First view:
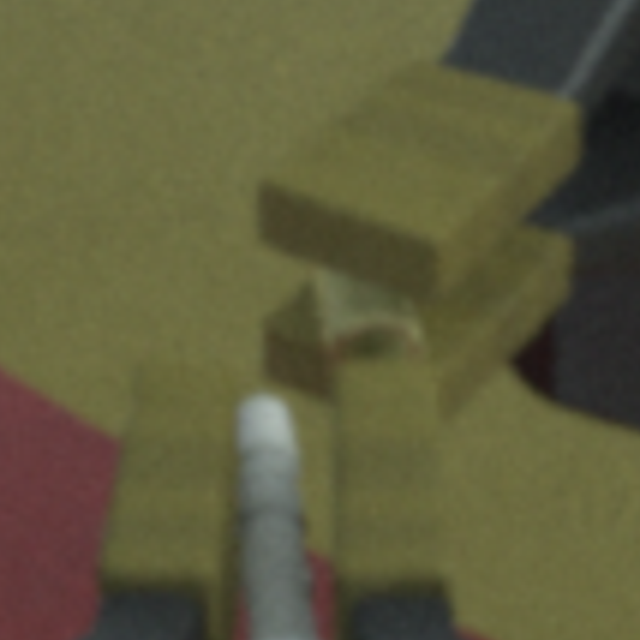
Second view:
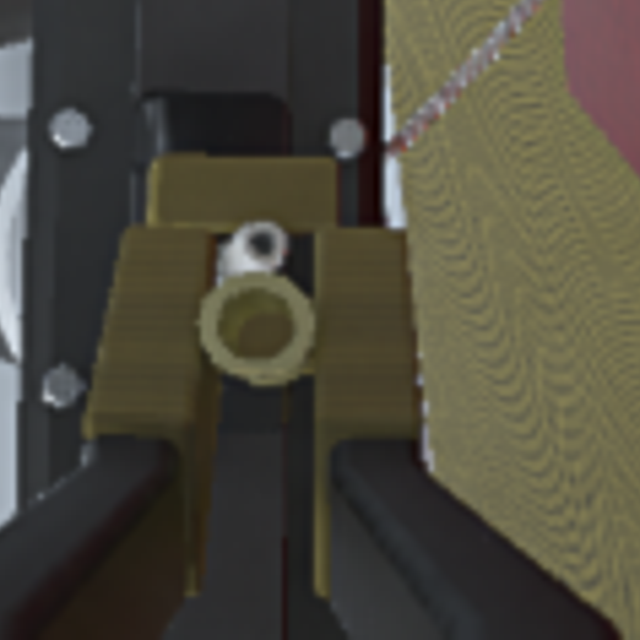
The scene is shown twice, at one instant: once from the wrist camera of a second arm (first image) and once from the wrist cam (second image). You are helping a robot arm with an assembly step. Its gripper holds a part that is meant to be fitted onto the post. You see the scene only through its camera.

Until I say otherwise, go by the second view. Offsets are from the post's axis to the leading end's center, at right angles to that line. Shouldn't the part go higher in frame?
Yes

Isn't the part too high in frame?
No

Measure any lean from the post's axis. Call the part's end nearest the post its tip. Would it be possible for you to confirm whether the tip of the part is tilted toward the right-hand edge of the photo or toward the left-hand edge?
It is tilted toward the right-hand edge.

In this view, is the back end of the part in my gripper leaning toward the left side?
Yes

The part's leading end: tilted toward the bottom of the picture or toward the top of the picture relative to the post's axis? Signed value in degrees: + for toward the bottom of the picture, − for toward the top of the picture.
0
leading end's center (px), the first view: [375, 353]
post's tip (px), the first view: [262, 418]
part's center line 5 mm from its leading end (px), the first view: [368, 317]
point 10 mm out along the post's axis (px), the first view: [256, 351]
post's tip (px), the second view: [264, 242]
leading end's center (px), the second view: [269, 341]
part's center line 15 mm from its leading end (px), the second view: [262, 332]
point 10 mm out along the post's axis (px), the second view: [274, 231]
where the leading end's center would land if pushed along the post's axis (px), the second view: [260, 344]
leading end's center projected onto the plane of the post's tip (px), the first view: [386, 409]
